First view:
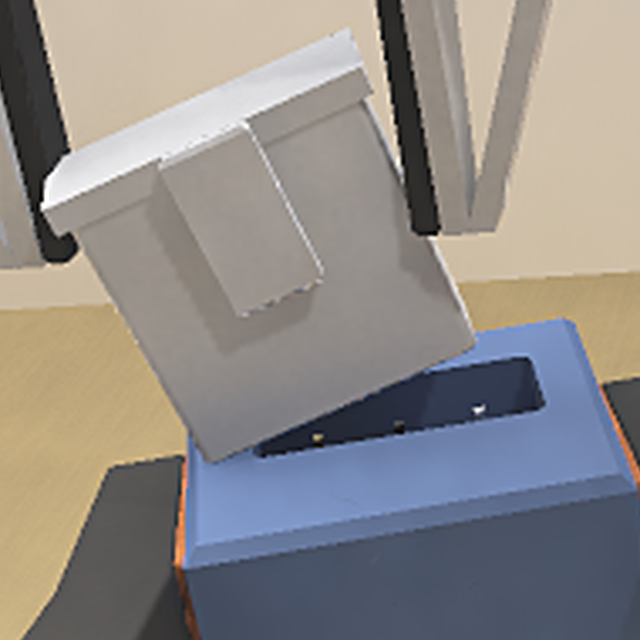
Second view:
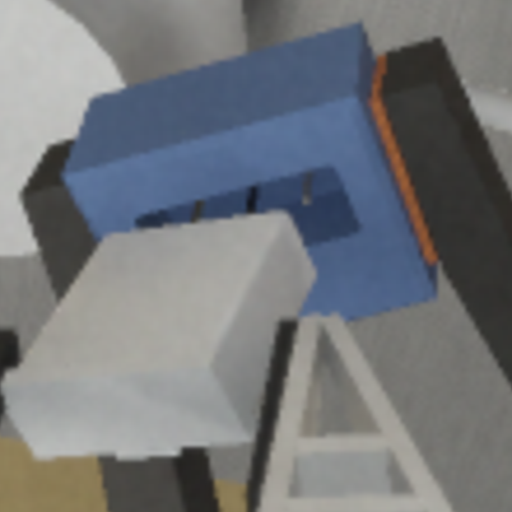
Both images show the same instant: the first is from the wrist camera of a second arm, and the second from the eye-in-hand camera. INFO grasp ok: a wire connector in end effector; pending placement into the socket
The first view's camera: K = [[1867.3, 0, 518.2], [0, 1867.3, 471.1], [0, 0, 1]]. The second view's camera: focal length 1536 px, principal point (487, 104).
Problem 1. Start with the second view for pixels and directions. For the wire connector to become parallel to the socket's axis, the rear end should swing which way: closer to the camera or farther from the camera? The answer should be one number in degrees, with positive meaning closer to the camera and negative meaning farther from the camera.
7

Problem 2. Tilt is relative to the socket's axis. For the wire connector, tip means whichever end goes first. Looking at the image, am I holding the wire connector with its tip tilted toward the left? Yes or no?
No

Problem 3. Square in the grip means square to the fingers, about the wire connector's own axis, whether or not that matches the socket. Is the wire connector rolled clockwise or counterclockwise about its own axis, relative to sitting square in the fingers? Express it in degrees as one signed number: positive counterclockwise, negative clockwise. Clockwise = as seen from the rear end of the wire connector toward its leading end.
17

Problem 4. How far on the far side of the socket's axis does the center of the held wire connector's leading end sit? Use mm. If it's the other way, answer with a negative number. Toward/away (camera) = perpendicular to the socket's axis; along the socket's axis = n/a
2

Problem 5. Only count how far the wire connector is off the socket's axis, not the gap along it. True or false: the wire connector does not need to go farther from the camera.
True

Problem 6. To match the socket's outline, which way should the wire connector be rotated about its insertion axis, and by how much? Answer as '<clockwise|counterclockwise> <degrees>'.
clockwise 2
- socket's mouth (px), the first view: (395, 405)
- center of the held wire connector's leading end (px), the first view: (337, 382)
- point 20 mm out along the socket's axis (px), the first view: (351, 148)
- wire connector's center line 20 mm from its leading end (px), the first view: (211, 140)
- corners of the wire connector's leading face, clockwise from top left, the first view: (203, 414), (462, 299), (480, 348), (206, 469)
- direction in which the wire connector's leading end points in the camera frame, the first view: [0.37, 0.78, 0.51]
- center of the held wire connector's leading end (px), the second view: (210, 254)
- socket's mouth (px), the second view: (248, 225)
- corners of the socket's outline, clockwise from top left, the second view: (131, 217), (334, 163), (363, 232), (165, 284)
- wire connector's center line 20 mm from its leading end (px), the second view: (127, 399)
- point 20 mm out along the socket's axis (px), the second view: (225, 357)
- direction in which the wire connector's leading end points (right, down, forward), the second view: [0.22, -0.56, 0.80]
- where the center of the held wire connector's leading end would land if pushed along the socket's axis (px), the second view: (213, 237)
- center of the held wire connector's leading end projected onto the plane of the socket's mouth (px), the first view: (344, 416)
